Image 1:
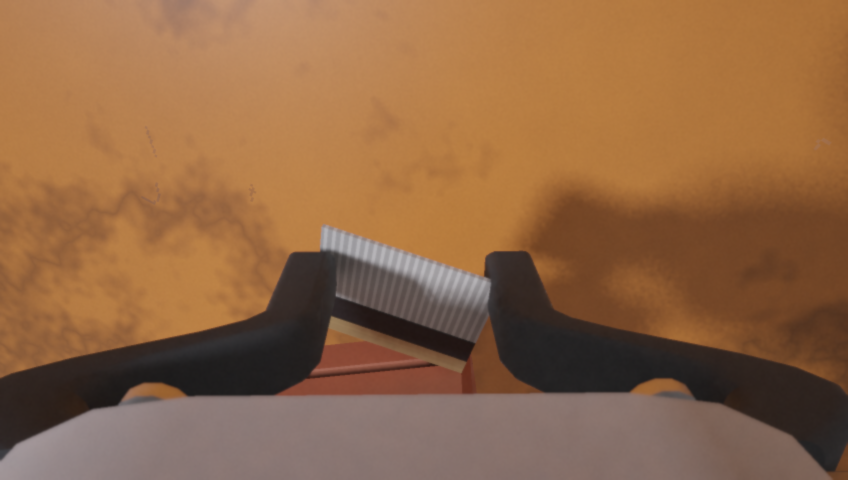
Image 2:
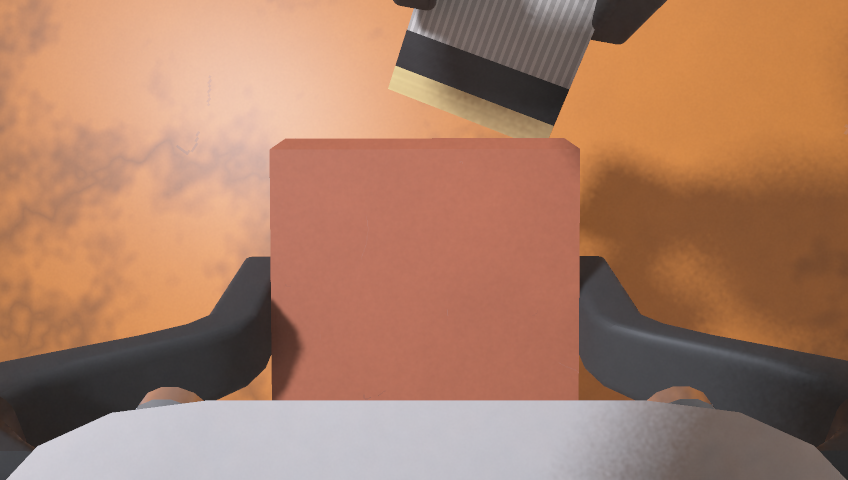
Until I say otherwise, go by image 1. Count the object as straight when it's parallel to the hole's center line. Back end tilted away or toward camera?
toward
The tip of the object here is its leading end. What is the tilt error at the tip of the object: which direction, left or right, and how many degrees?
Left, 14°
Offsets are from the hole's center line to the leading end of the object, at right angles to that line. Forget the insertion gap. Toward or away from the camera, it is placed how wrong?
Too much toward the camera
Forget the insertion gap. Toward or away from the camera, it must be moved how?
Away from the camera
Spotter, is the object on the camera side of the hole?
Yes
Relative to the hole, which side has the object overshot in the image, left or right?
Right
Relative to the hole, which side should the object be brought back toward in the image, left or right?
Left
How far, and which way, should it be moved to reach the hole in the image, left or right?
4 mm left
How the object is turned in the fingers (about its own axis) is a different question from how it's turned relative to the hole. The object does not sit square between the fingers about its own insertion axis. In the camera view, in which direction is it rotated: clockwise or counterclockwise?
Clockwise
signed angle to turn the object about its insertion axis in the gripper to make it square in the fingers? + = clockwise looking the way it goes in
-16°
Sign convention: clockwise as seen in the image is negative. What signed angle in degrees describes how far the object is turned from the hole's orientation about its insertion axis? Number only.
-14
